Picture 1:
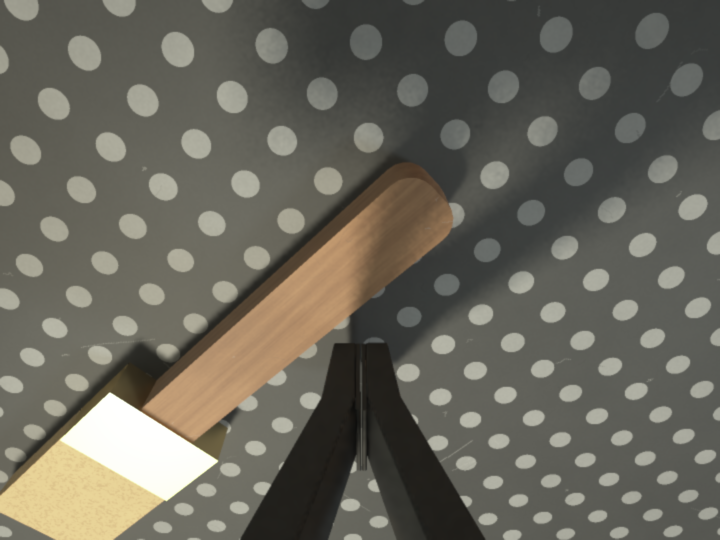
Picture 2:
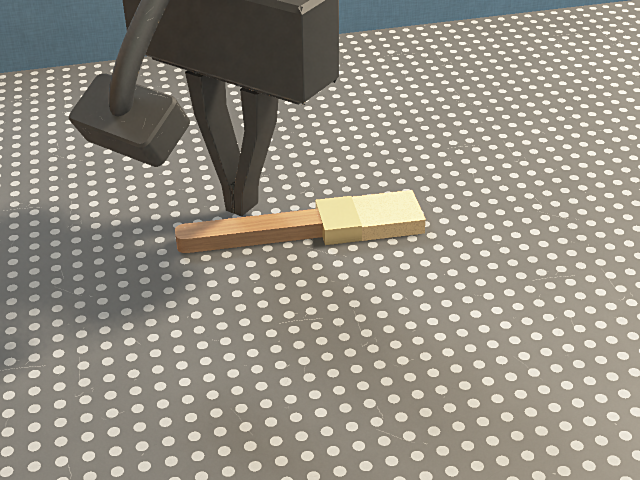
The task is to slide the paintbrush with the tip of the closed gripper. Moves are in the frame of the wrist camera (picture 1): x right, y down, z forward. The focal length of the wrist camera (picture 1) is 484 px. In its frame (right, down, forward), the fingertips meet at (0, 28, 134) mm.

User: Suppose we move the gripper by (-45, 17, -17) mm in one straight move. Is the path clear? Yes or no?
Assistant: Yes

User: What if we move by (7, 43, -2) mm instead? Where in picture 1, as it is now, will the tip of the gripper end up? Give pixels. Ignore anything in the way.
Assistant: (387, 531)

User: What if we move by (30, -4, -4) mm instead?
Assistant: (472, 361)

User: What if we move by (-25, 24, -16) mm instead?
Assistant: (258, 484)

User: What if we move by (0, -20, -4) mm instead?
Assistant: (360, 299)
